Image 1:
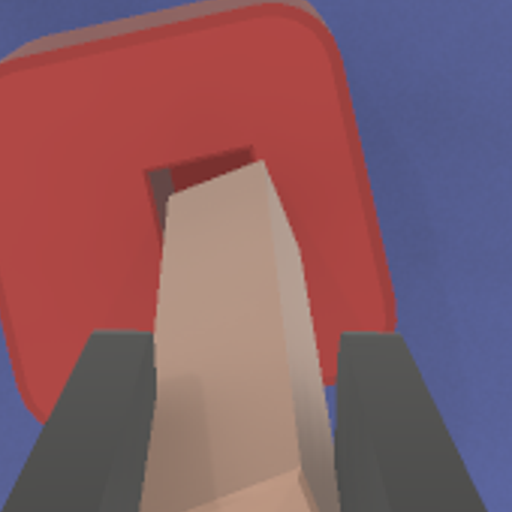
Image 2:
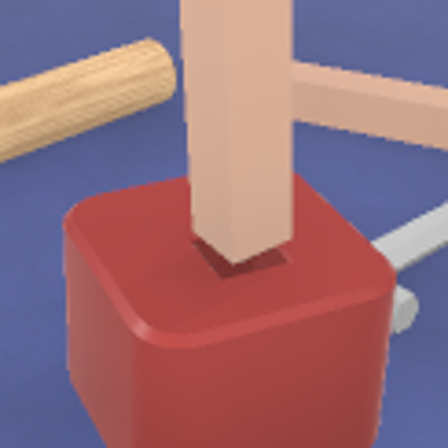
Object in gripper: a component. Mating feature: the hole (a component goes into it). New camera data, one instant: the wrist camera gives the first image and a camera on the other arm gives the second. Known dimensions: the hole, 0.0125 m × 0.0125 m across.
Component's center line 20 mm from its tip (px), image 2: x=238, y=131
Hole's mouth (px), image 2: x=240, y=249
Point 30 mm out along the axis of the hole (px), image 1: x=204, y=263
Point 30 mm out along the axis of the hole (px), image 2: x=247, y=89
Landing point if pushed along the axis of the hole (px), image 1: x=234, y=215

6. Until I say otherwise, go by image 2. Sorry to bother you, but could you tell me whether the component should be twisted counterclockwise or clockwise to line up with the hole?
Clockwise

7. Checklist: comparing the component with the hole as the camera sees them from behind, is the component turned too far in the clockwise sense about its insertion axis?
No
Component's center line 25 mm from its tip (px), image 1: x=237, y=284
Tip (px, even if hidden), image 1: x=234, y=222
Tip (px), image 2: x=242, y=236
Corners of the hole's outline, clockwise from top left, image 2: x=191, y=238, x=256, y=223, x=290, y=260, x=223, y=277
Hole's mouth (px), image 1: x=210, y=211

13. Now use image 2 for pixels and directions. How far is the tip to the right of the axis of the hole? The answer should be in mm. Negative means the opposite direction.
0.3
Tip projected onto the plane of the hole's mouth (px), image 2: x=241, y=259

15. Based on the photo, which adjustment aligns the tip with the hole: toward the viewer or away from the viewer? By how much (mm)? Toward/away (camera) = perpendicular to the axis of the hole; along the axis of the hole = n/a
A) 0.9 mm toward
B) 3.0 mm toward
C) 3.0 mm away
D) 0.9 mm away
C

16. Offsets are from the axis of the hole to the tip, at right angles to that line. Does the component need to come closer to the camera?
No.
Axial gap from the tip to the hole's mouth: 4.4 mm
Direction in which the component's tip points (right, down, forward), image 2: [0.03, 0.86, 0.50]

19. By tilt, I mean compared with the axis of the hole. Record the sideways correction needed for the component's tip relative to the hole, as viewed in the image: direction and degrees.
Left, 3.8°

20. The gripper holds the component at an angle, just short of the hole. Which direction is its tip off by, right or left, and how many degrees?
Right, 3.8 degrees

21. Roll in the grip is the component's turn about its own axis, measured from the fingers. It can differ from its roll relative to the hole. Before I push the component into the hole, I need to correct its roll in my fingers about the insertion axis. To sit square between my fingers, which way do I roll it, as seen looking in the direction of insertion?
Clockwise

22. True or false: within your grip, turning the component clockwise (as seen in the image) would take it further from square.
False

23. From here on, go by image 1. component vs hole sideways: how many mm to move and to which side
2.9 mm, left

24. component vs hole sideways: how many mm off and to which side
2.9 mm, right
